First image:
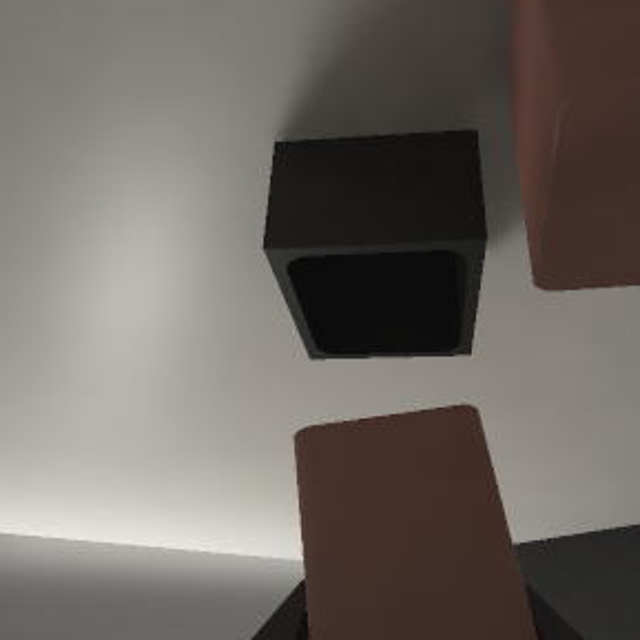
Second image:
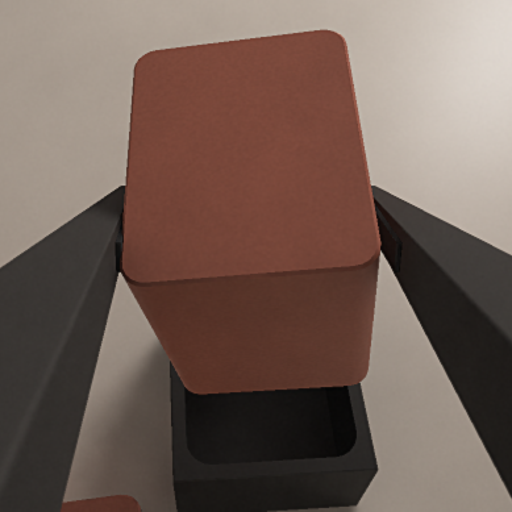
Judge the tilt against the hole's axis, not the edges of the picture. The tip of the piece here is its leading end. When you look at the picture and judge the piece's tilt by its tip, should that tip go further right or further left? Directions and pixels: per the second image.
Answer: The tip should go further left.
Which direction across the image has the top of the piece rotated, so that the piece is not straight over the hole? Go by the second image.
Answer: Left
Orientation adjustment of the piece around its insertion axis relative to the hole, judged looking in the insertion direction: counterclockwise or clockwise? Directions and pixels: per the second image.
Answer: counterclockwise
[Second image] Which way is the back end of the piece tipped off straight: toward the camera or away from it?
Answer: The back end is tipped toward the camera.
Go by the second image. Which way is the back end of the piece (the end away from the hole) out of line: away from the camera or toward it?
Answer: Toward it
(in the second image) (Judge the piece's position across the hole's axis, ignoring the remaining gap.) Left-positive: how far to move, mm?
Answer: -1.2 mm
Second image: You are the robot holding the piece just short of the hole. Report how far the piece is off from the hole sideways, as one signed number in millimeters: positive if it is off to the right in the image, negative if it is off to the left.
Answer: -1.2 mm
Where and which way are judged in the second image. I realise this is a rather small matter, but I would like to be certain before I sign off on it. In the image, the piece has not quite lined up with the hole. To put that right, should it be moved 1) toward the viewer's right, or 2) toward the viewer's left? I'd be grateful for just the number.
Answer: 1
